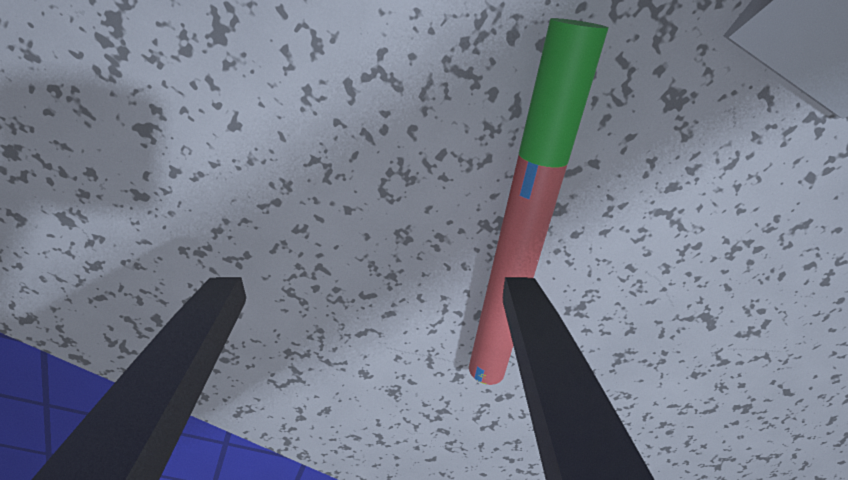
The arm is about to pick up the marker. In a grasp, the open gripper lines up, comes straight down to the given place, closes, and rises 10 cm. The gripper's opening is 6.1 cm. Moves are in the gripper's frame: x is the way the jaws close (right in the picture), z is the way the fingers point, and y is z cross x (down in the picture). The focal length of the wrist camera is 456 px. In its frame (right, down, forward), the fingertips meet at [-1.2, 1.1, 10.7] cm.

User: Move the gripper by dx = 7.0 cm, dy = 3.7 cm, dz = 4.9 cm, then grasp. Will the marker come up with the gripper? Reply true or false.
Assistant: false
